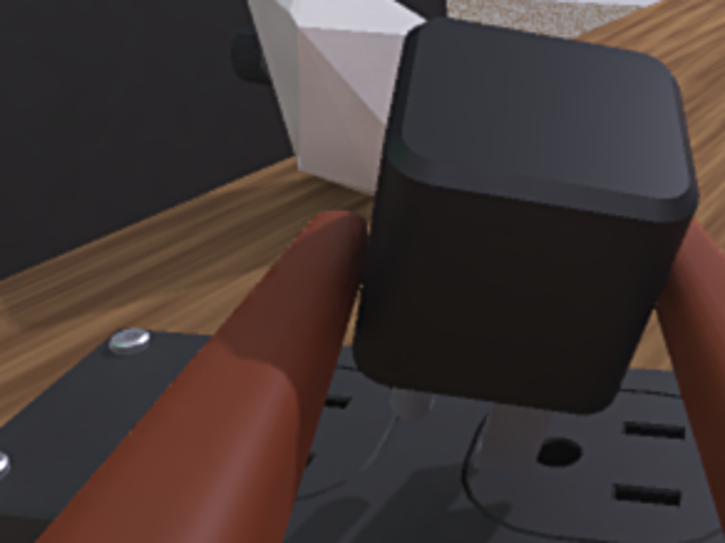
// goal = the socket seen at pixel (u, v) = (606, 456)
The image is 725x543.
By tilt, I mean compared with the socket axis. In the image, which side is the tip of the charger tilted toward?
Left
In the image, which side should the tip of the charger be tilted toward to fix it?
Right
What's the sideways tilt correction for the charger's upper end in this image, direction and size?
Left, 13°
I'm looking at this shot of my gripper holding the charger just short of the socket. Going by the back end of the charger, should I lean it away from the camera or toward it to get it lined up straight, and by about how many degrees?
Away from the camera, 22°
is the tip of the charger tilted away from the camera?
yes
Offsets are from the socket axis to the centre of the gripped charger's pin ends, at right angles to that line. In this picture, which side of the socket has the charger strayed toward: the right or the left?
It has strayed toward the left.
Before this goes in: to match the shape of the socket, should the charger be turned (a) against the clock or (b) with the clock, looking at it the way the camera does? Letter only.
b
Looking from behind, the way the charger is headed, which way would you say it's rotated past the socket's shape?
Counterclockwise.
